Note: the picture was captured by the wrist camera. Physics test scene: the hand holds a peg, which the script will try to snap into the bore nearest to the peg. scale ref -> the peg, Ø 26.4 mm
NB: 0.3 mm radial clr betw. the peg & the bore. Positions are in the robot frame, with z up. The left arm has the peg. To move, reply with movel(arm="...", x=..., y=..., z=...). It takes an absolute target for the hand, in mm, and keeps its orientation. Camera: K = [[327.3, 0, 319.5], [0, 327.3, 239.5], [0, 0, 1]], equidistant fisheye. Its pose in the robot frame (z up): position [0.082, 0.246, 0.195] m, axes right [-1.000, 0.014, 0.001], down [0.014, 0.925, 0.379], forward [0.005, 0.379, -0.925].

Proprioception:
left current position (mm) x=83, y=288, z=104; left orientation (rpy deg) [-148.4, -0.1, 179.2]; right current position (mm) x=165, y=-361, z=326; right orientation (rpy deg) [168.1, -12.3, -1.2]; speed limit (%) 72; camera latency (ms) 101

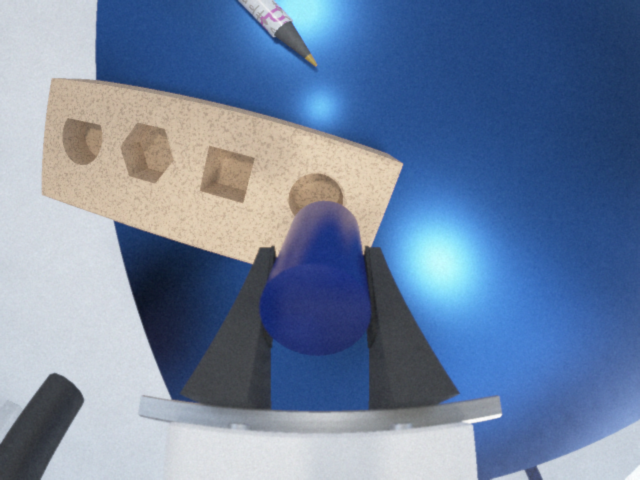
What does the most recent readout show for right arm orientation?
[168.1, -12.3, -1.2]
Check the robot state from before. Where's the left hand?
x=83, y=288, z=104
